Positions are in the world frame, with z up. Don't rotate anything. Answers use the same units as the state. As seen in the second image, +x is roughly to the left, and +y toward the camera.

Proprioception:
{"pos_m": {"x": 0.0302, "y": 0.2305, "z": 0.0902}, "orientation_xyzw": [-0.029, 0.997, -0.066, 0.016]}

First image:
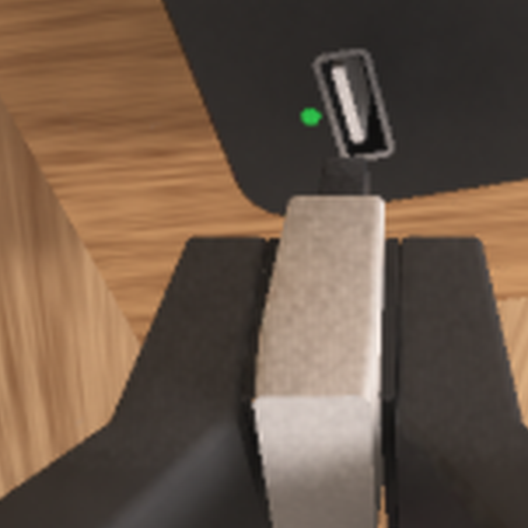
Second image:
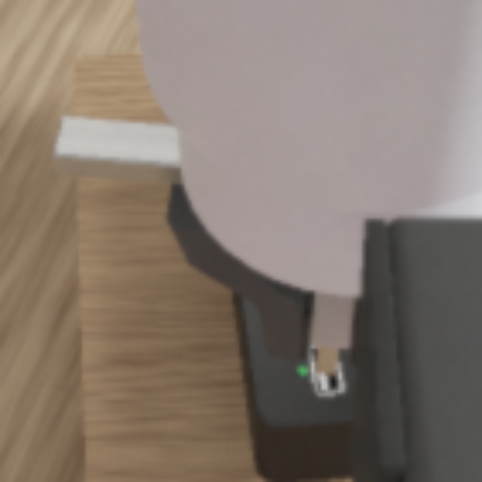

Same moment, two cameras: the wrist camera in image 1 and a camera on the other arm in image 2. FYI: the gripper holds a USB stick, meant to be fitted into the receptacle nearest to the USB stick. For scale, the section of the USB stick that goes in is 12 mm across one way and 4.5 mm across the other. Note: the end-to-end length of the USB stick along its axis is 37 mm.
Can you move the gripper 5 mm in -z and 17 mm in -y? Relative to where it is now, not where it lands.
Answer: {"x": 0.0000, "y": -0.0170, "z": -0.0050}

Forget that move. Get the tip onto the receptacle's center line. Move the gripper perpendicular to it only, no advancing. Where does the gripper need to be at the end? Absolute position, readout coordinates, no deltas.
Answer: {"x": 0.0307, "y": 0.2254, "z": 0.0902}
